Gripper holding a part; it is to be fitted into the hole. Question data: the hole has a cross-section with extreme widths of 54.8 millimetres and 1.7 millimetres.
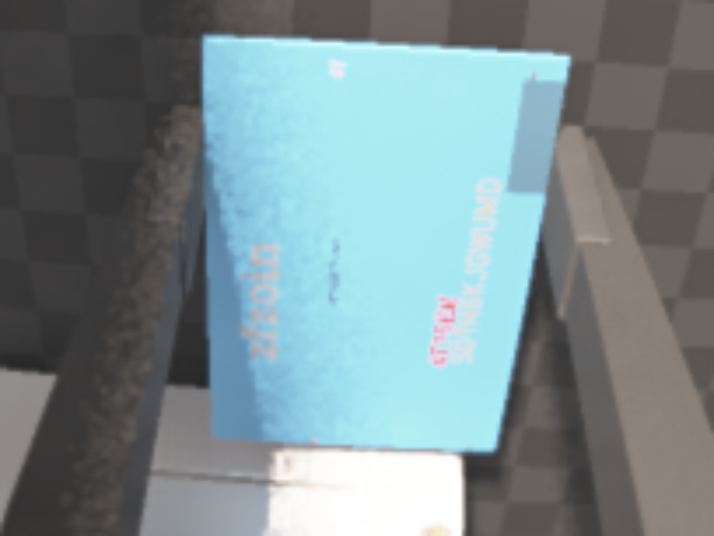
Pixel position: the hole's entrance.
(219, 476)

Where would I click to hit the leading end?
(353, 444)

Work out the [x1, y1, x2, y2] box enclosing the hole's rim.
[83, 461, 358, 489]

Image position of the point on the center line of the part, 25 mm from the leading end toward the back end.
(362, 351)

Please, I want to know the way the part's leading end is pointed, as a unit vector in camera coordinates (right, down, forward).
[-0.04, 0.82, 0.57]

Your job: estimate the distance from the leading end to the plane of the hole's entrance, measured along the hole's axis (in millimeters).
7.2 mm

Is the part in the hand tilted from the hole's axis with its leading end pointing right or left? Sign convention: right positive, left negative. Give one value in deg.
0

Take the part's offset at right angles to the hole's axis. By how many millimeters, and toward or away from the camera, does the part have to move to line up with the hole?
3.1 mm toward the camera.

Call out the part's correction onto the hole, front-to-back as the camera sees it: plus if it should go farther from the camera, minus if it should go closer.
-3.1 mm
